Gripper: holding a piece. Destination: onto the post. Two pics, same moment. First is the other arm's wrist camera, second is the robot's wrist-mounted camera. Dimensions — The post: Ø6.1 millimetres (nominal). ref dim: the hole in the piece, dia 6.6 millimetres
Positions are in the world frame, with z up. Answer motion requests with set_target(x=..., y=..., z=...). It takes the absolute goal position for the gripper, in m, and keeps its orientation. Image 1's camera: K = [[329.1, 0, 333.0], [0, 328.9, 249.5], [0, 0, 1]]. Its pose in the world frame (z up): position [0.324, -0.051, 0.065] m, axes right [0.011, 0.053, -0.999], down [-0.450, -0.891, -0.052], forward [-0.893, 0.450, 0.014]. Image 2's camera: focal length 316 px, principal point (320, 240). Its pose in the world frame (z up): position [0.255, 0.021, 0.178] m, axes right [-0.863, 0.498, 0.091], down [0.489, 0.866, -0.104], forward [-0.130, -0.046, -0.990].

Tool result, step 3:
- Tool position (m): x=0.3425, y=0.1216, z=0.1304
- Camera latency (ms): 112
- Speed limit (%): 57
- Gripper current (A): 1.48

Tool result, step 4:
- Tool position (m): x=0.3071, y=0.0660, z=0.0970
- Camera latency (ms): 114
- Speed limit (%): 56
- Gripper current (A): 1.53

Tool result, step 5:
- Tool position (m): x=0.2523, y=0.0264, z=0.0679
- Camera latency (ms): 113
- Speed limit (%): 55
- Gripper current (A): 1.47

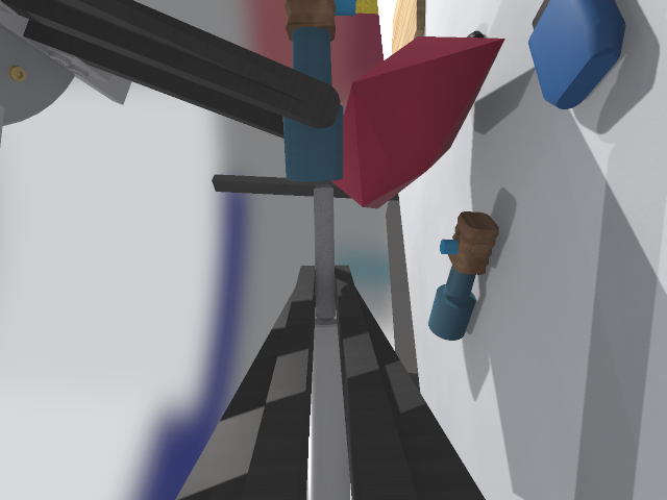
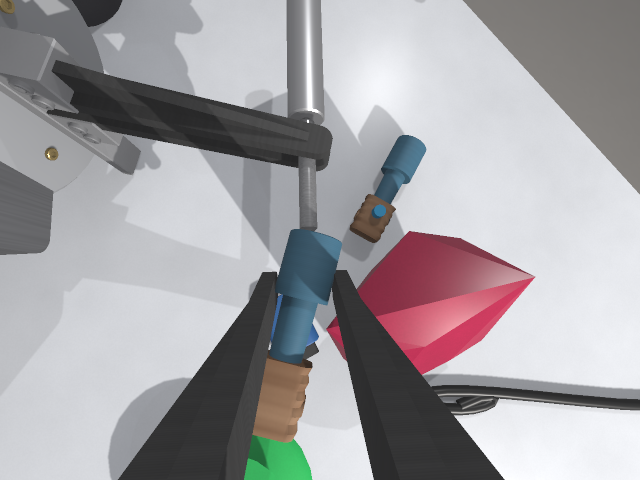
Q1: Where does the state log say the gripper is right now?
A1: x=0.2523, y=0.0264, z=0.0679

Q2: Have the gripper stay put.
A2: set_target(x=0.2523, y=0.0264, z=0.0679)
